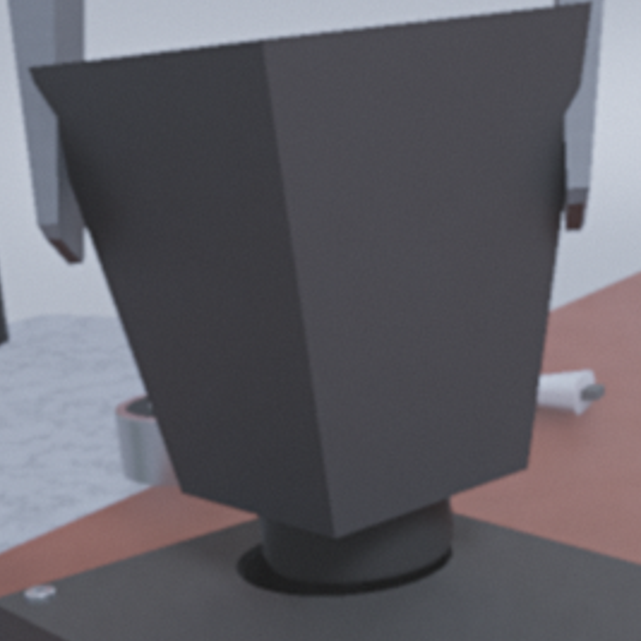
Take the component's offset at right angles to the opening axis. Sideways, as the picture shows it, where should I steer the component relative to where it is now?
Further left

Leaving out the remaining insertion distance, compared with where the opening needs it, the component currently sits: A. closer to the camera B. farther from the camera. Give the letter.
A

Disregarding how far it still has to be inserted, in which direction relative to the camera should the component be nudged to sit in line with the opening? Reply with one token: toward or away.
away

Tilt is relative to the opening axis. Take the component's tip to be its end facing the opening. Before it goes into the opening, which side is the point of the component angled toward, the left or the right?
It's angled toward the right.
